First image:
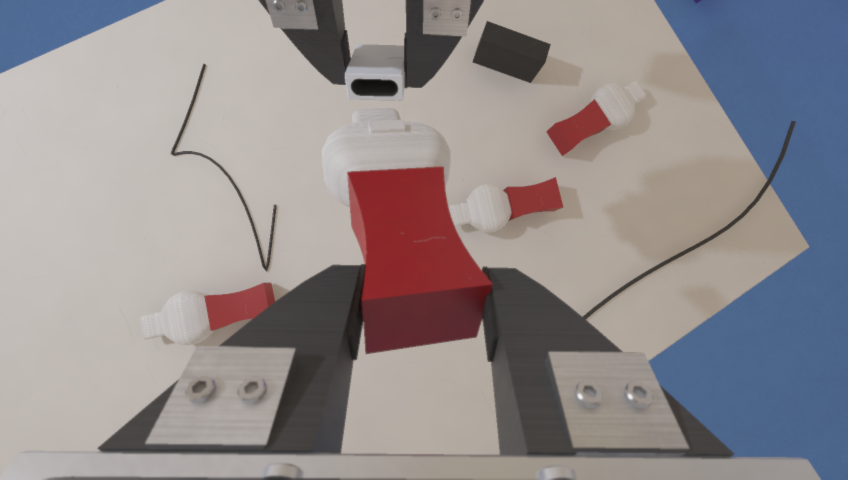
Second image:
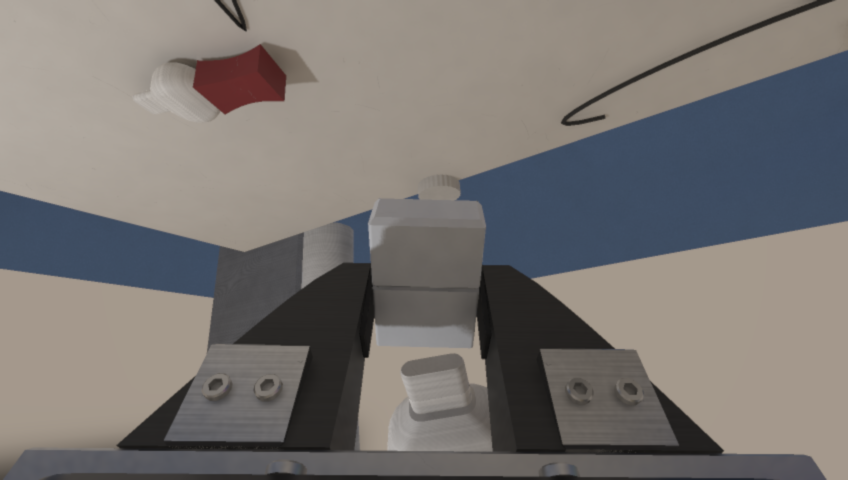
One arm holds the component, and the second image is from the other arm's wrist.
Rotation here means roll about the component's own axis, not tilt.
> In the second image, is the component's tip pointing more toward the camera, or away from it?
toward
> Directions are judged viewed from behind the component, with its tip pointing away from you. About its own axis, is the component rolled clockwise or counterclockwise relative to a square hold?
clockwise
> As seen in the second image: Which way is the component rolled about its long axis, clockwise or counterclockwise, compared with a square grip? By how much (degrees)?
counterclockwise, 3°
